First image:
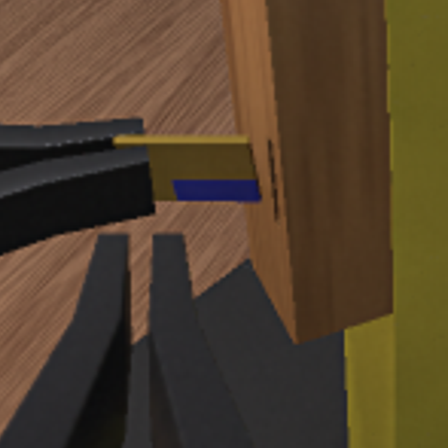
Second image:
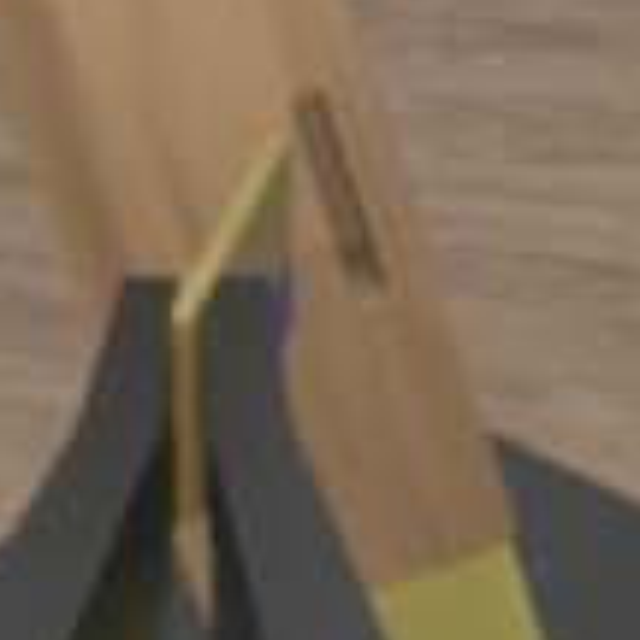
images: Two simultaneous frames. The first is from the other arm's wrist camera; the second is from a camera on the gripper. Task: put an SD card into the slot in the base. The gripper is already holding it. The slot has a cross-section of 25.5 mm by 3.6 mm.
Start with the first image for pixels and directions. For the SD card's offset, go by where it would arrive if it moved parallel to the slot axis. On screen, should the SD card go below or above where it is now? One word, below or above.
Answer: below

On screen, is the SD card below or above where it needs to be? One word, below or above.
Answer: above

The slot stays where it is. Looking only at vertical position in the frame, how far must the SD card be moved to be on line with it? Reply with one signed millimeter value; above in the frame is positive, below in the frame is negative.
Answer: -4.2 mm

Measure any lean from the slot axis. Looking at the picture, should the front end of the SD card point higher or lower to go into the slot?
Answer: higher

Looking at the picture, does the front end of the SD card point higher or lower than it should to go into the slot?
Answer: lower

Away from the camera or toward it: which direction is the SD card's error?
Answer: Away from the camera.

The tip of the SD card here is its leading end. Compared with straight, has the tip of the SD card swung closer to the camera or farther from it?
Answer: closer

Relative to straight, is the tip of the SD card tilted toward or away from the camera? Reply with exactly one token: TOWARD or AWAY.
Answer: TOWARD
